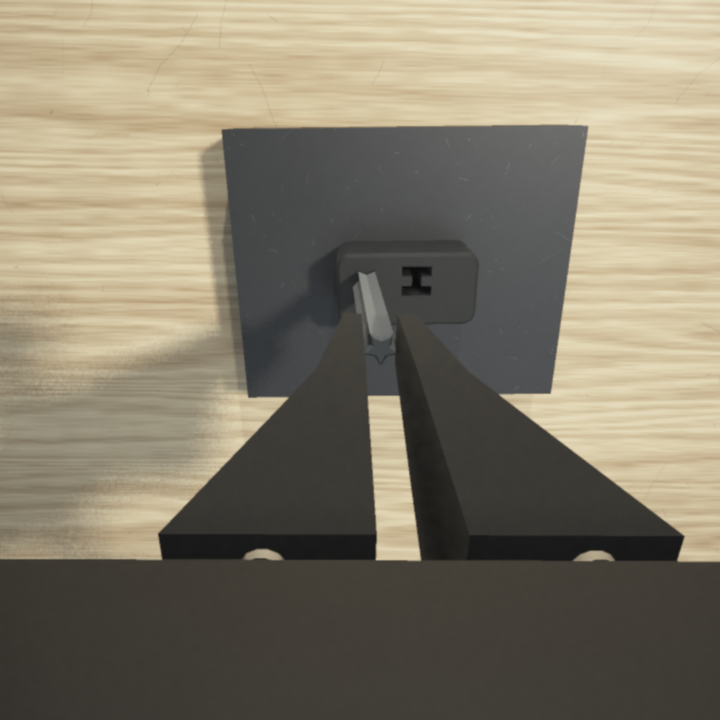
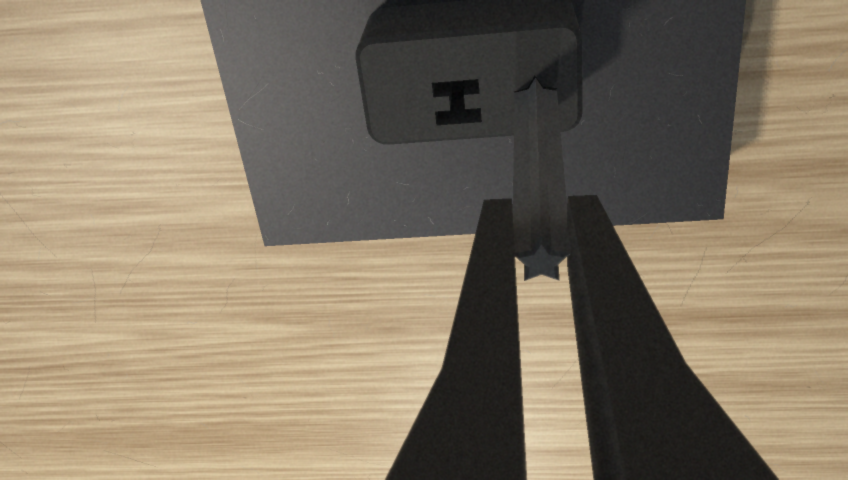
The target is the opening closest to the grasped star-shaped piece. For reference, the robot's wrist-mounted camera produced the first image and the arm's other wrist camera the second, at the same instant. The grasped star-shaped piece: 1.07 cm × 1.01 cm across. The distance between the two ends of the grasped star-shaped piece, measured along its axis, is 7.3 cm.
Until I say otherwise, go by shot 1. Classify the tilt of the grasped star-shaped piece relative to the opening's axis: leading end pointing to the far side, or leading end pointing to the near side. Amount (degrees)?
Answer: far side, 1 degree
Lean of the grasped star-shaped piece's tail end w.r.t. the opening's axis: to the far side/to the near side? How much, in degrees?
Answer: near side, 1 degree
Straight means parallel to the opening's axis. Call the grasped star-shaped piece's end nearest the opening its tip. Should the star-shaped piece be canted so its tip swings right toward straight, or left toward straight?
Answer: Right
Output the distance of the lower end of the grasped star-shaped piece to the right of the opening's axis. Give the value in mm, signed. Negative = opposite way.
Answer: 0
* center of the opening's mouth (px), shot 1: (366, 281)
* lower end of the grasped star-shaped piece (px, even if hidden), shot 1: (366, 282)
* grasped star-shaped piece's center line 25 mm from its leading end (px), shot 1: (370, 299)
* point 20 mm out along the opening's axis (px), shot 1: (367, 296)
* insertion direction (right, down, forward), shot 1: [-0.01, -0.40, 0.92]
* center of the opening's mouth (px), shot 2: (535, 96)
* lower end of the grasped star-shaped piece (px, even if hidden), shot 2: (535, 97)
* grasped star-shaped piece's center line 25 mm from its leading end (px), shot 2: (537, 141)
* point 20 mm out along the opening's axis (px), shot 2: (539, 130)
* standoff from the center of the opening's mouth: 0 mm
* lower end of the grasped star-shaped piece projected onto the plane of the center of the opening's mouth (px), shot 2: (535, 96)
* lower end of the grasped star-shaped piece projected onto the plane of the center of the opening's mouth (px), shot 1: (366, 281)
